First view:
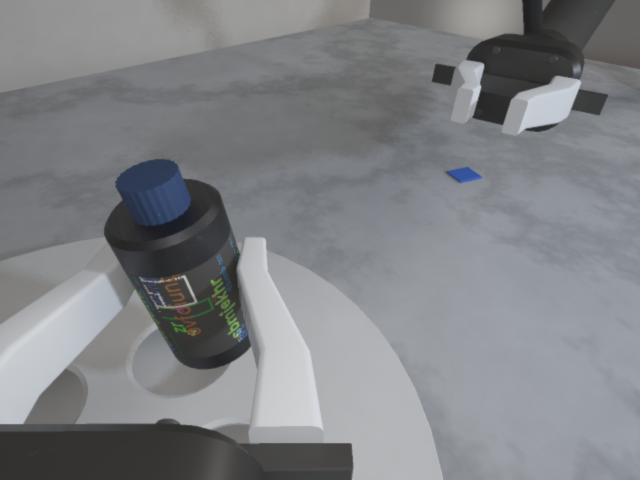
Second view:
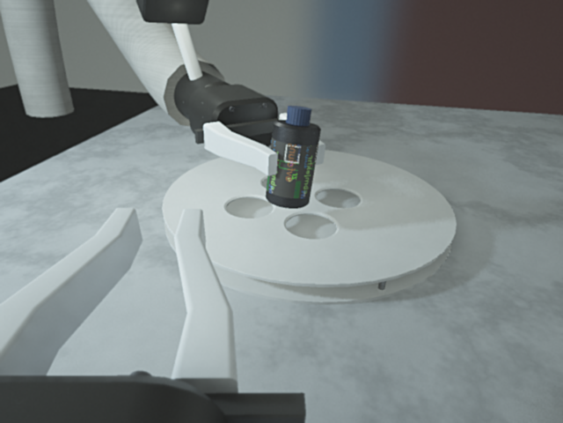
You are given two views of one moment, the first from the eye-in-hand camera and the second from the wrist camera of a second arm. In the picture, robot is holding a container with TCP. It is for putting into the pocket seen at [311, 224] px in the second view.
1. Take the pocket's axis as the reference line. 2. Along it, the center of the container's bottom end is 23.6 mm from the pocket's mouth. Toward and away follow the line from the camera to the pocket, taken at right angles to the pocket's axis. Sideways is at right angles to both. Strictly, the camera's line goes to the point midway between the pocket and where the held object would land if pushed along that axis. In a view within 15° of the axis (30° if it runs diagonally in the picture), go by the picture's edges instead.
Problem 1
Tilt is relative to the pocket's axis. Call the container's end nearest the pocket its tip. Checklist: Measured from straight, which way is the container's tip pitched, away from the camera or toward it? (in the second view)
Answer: The tip is pitched 7° toward the camera.

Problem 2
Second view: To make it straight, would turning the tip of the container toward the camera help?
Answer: No
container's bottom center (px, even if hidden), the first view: [217, 332]
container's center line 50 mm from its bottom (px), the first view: [176, 241]

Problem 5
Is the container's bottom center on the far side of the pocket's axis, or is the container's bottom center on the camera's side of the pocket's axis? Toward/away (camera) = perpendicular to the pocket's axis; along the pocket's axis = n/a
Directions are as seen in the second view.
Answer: camera's side

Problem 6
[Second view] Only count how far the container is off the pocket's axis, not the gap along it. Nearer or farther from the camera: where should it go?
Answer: farther
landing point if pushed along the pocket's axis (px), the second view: [286, 225]
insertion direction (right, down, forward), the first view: [-0.03, 0.79, 0.61]

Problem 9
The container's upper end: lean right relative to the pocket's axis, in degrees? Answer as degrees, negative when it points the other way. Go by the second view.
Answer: 5

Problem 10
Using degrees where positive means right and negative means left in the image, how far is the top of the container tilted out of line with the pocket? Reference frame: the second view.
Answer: 5°
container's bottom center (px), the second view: [287, 201]
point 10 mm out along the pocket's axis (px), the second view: [312, 214]
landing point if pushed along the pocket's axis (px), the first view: [224, 367]
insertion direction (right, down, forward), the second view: [-0.03, 0.88, 0.48]
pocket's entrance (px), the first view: [182, 350]
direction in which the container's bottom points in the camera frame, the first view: [0.11, 0.75, 0.65]
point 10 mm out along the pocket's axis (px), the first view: [178, 336]

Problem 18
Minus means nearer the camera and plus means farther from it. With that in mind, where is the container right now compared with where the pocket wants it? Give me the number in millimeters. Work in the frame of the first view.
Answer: -16 mm

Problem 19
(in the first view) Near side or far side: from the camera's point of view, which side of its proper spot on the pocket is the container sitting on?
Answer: Near side
